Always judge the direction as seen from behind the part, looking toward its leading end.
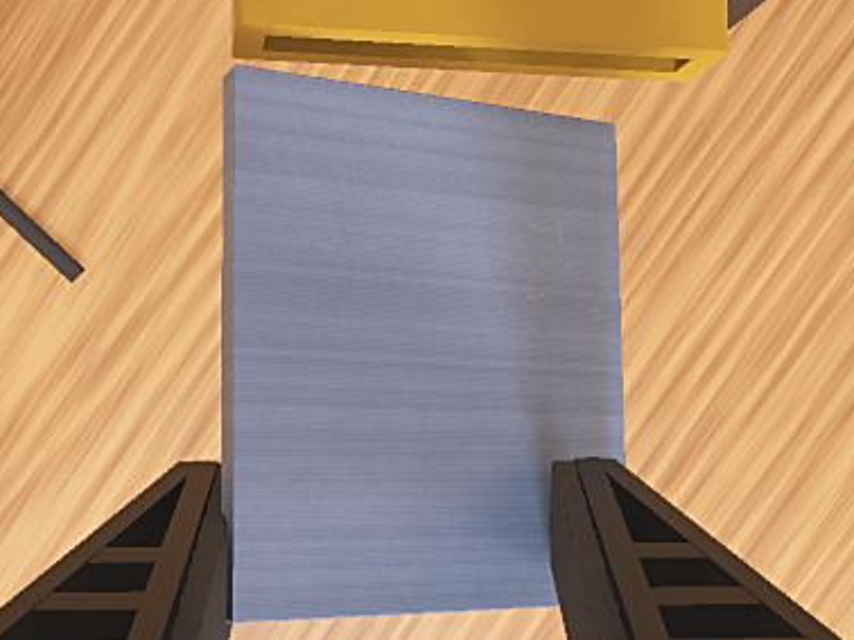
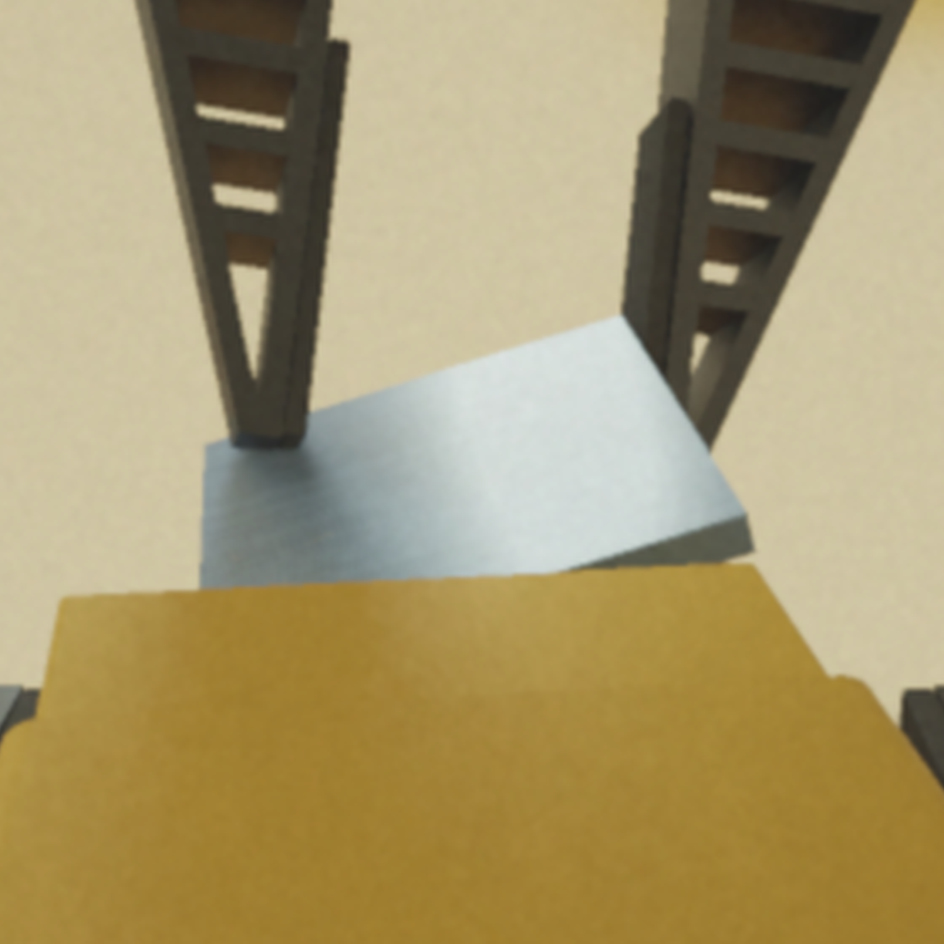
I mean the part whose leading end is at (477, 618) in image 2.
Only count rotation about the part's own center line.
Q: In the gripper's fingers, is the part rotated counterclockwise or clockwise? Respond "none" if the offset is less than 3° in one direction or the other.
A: Clockwise
